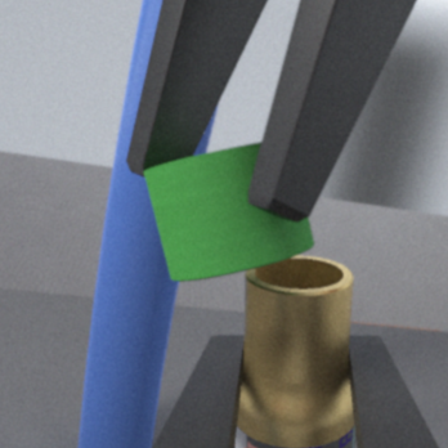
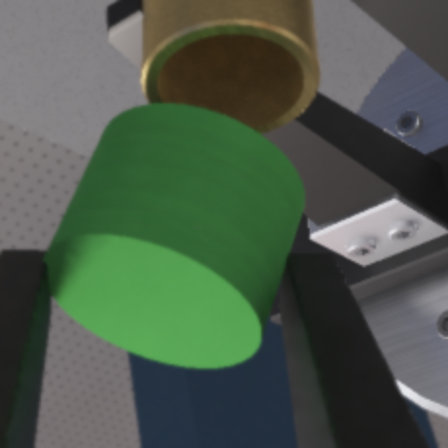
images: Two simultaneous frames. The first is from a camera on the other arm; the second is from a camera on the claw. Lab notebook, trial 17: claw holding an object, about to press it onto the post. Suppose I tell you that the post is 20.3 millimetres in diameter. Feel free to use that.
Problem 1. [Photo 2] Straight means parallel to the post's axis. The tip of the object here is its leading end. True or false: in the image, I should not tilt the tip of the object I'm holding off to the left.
False
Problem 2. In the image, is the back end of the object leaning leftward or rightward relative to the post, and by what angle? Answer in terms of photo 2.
Leftward, 19°
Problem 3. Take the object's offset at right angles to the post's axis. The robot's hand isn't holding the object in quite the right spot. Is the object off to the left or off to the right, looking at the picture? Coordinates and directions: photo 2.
It's off to the left.
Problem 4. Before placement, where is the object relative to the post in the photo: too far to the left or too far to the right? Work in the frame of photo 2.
It's too far to the left.
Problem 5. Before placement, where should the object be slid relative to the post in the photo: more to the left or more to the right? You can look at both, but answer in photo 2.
It should be slid more to the right.
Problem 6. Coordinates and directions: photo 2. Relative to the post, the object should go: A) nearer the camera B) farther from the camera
A
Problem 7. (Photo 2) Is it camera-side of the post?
No.
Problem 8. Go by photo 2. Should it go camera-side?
Yes.
